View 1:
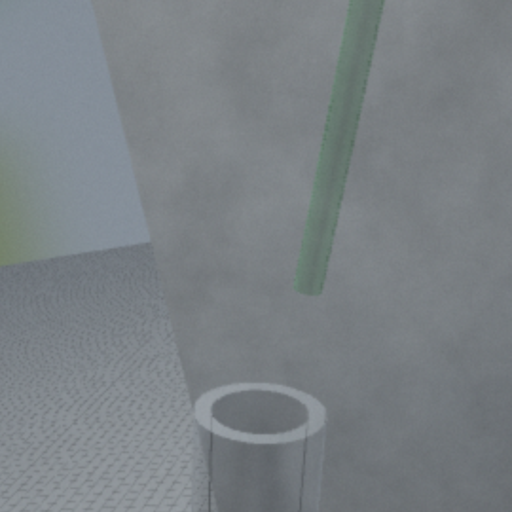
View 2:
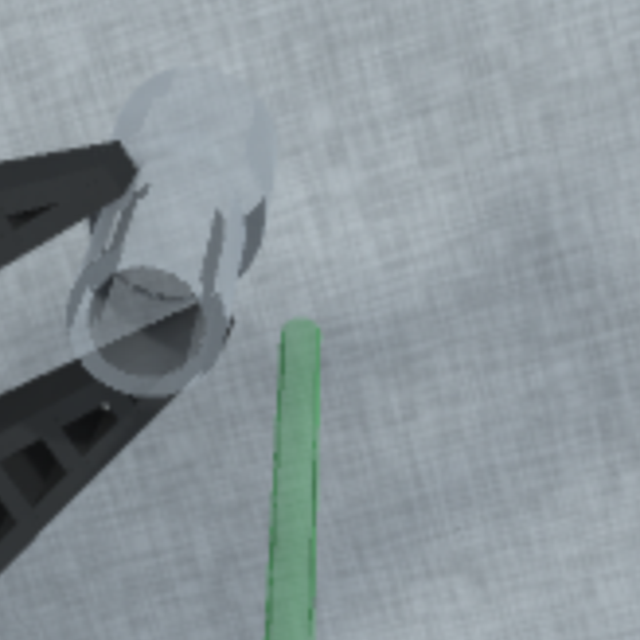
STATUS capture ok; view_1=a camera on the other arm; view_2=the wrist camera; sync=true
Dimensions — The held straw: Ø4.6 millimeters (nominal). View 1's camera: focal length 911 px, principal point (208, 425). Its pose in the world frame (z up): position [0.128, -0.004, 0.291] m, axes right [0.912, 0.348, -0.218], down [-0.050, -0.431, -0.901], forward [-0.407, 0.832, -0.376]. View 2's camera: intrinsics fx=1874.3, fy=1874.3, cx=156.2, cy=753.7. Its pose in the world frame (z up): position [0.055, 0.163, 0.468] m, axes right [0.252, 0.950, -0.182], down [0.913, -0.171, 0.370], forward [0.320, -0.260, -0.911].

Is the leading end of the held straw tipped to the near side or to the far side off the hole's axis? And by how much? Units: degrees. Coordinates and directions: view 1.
2° to the far side
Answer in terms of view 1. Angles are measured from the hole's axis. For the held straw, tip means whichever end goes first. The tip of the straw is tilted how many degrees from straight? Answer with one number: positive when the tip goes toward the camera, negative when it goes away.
-2°
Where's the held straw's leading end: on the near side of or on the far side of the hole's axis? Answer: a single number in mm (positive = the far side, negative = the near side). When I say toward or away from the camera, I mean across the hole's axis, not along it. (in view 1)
18.9
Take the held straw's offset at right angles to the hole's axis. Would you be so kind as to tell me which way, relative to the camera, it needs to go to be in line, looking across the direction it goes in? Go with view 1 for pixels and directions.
Toward the camera
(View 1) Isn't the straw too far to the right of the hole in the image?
Yes
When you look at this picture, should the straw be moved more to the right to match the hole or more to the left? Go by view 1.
left
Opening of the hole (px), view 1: (259, 411)
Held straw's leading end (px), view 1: (307, 289)
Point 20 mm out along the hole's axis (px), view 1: (267, 281)
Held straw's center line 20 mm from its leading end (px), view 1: (333, 164)
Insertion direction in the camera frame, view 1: [-0.02, 0.88, 0.47]
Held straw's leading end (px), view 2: (300, 335)
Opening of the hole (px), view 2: (145, 322)
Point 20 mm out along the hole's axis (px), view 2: (125, 394)
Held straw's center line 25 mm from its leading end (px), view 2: (295, 460)
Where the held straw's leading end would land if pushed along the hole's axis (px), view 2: (305, 292)
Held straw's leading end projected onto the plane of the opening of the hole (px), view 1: (302, 361)
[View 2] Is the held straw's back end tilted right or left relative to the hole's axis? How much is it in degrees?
3° right
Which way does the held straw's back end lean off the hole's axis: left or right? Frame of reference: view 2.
Right
